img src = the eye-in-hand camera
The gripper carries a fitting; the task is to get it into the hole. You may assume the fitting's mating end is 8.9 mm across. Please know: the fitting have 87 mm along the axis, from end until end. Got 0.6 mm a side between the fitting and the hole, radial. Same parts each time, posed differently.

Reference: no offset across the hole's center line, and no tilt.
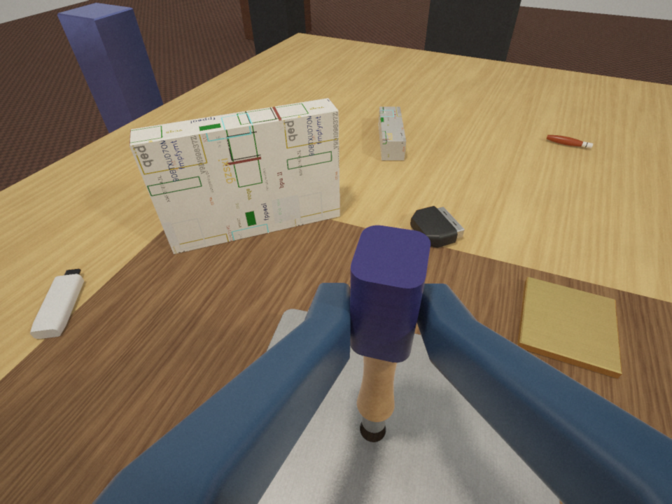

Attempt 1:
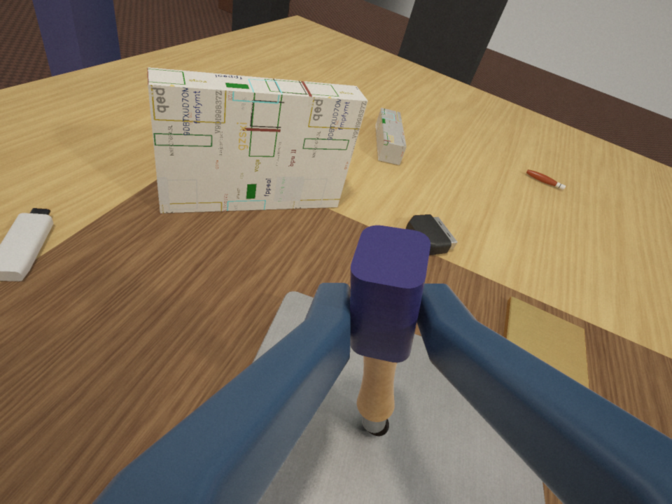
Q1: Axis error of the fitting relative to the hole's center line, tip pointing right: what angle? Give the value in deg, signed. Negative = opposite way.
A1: +14
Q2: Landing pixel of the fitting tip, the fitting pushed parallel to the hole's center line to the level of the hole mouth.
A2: (371, 424)
